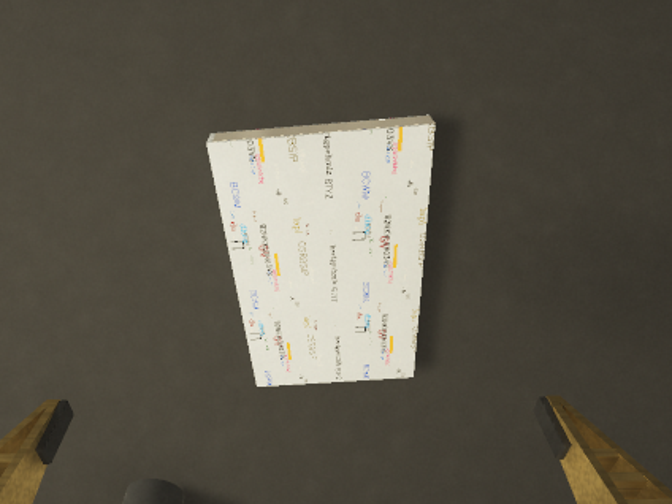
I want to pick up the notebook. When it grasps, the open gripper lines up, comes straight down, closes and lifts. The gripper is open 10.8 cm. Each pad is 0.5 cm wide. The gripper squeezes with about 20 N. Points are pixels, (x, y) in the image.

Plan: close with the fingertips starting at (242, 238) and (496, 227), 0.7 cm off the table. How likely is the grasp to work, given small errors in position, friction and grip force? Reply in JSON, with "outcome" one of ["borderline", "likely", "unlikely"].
{"outcome": "unlikely"}
